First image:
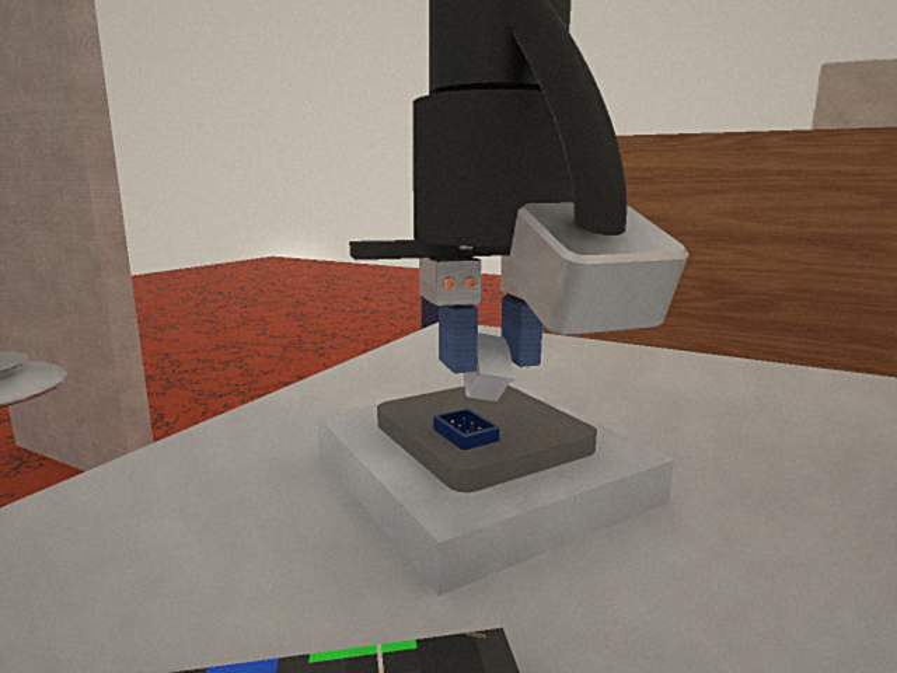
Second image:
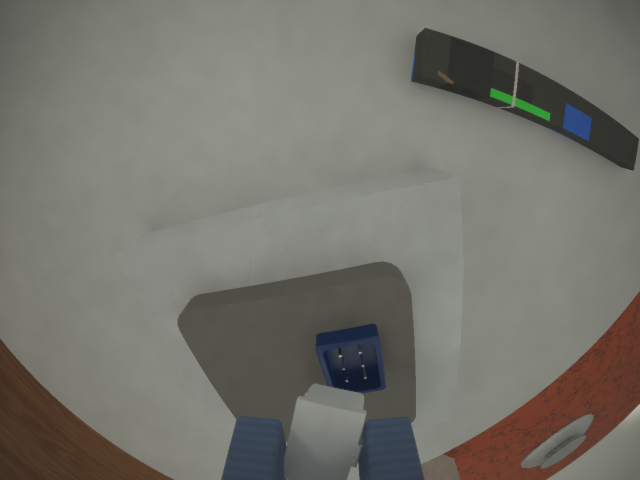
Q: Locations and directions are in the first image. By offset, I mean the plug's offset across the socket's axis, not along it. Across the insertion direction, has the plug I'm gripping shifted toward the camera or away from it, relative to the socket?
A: It has shifted away from the camera.
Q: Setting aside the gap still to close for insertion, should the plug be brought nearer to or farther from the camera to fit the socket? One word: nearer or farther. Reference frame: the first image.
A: nearer
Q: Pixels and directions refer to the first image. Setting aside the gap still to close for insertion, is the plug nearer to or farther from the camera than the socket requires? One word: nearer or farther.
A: farther
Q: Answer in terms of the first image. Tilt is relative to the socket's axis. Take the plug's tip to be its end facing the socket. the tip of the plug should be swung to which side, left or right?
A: right
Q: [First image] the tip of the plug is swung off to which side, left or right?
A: left
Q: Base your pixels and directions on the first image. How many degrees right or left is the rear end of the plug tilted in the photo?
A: 19.6° right.
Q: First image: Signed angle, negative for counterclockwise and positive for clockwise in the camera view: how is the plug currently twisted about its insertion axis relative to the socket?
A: 21.4°
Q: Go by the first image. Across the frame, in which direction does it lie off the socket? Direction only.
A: right
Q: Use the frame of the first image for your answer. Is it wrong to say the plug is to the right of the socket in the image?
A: No
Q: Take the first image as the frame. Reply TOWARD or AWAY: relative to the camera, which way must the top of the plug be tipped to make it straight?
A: AWAY
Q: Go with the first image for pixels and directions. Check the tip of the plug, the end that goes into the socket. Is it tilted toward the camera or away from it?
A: Away from it
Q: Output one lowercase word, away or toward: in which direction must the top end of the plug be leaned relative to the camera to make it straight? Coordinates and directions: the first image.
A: away
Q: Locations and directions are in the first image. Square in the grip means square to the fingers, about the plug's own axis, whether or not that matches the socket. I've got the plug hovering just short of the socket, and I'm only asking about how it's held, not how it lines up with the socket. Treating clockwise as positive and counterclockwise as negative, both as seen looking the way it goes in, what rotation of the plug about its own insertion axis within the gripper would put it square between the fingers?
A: -11.4°
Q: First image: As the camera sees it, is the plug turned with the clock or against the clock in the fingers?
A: with
